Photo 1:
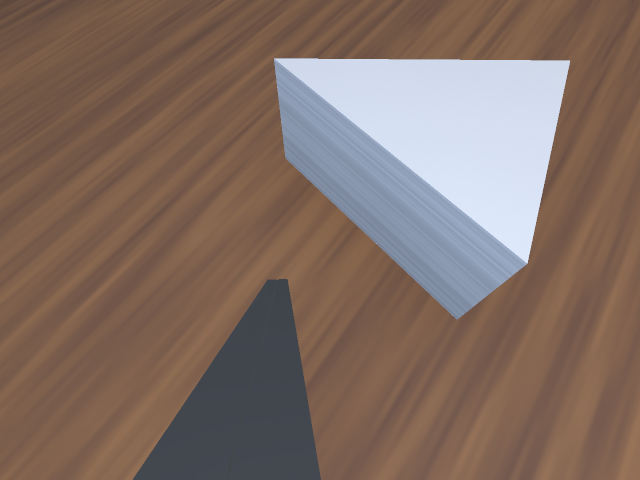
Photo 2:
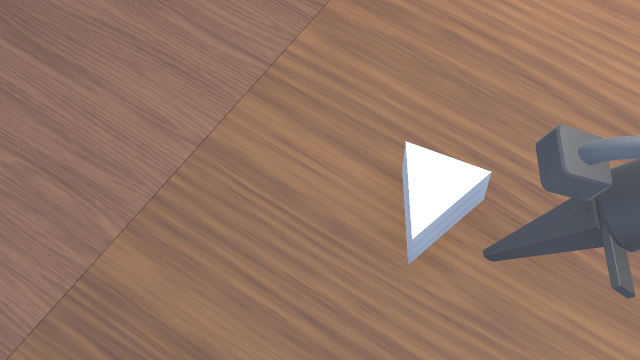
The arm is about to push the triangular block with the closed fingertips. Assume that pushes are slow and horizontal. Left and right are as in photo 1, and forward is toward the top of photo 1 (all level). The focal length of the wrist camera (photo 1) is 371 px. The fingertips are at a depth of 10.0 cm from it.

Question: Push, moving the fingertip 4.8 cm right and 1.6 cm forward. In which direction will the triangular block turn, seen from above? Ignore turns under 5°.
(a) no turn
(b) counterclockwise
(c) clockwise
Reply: b

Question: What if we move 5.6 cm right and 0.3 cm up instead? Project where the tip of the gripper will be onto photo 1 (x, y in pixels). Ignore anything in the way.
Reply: [491, 292]

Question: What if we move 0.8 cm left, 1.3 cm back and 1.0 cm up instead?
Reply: [235, 334]

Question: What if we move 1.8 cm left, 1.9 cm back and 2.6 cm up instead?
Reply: [160, 349]

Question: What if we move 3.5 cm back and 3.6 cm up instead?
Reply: [242, 454]
